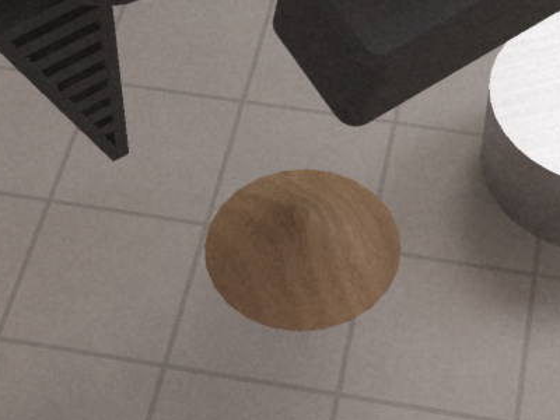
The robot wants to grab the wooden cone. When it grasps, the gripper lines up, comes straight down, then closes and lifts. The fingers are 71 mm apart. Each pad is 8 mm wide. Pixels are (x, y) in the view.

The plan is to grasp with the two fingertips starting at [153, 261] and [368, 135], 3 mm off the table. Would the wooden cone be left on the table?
Yes.
